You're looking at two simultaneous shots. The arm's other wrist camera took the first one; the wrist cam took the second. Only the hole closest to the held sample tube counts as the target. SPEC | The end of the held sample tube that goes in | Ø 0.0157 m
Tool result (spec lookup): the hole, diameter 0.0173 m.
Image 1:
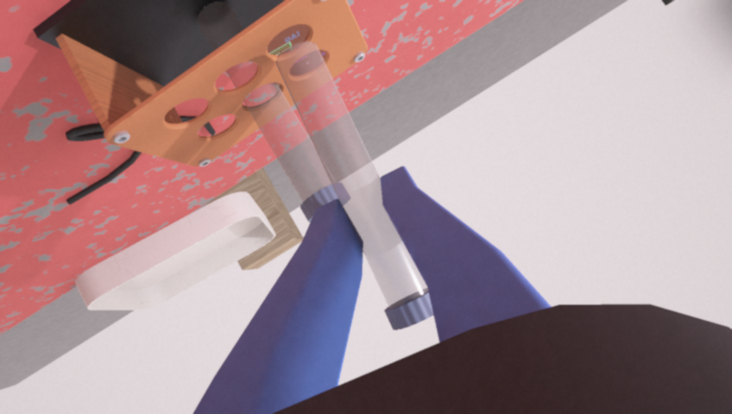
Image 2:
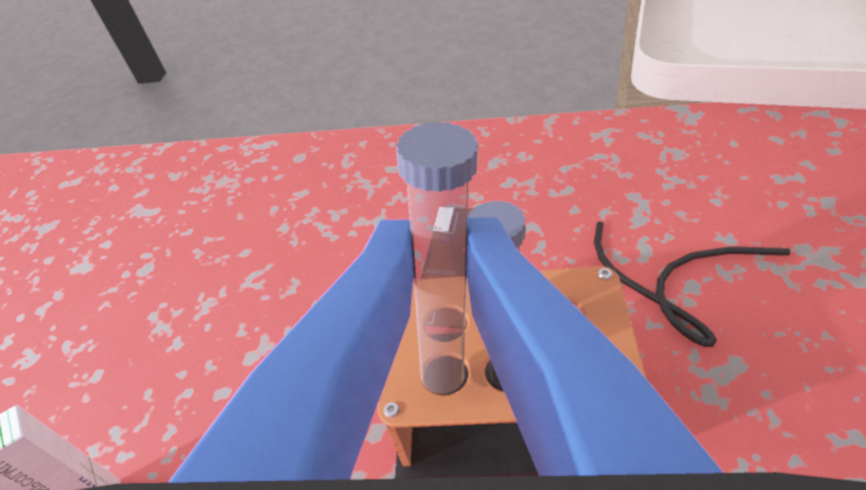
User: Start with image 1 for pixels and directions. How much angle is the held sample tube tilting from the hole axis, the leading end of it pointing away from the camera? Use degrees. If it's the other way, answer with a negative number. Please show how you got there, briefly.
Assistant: If it were straight, the held sample tube would be seen about 62° from end-on
It's seen about 65° from end-on
Its back end leans 65 - 62 = 3° further from the camera, so its leading end points nearer to the camera
Final answer: -3
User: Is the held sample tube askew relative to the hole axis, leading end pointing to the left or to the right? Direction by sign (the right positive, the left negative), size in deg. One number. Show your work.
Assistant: Leading end at [295, 53]
50 mm back along its center line: [355, 181]
If it were straight, that would be at [369, 172]
The difference has a component of 15.9 px to the left
At about 2.97 px/mm, that's 15.9 / 2.97 = 5.4 mm
Its back end leans asin(5.4 / 50) = 6° that way, so its leading end points to the right
Final answer: 6
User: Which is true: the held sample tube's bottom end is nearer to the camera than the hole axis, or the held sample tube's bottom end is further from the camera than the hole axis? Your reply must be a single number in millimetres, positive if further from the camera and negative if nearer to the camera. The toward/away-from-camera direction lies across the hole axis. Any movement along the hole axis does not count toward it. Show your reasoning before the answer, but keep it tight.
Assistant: Image 1: leading end at [295, 53], hole at [290, 43]
Image 2: leading end at [442, 376], hole at [445, 373]
Let g be the gap along the axis, d the offset away from image 1's camera, and s the offset to the right in image 1
s ≈ -0.2 mm
In image 1 it looks 3.8 mm out along the axis: 0.87 g + 0.49 d = 3.8
In image 2 it looks -0.7 mm out along the axis: 0.52 g + 0.82 d + 0.24 s = -0.7
Solving: g = 7.5 mm, d = -5.5 mm
Final answer: -5.5
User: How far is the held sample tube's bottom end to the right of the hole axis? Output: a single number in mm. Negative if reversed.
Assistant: -0.2
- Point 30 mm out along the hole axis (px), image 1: [331, 110]
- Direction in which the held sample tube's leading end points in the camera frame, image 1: [-0.42, -0.90, 0.10]
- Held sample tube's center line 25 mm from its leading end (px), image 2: [441, 334]
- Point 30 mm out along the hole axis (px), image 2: [435, 327]
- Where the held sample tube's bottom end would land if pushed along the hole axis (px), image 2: [444, 386]
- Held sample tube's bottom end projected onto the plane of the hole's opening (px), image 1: [285, 36]
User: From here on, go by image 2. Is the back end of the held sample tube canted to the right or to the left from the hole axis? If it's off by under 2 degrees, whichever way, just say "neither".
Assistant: Right
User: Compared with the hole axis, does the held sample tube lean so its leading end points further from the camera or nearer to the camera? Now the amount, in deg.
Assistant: 1 degree nearer
